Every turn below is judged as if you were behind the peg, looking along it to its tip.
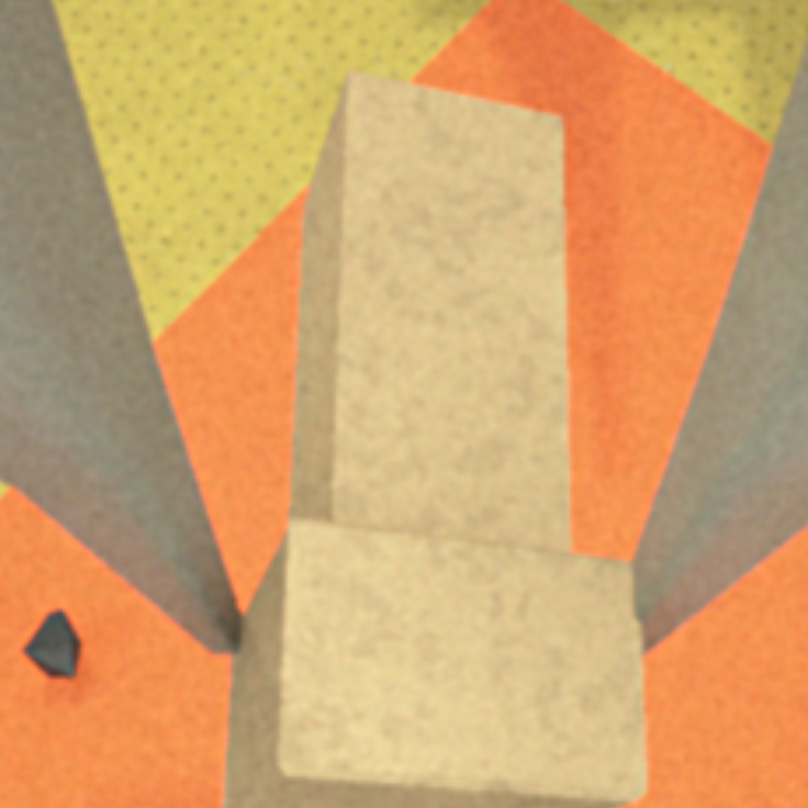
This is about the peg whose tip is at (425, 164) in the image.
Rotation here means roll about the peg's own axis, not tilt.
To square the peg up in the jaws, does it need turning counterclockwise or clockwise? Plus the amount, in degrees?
17° counterclockwise

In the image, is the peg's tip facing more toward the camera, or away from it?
away
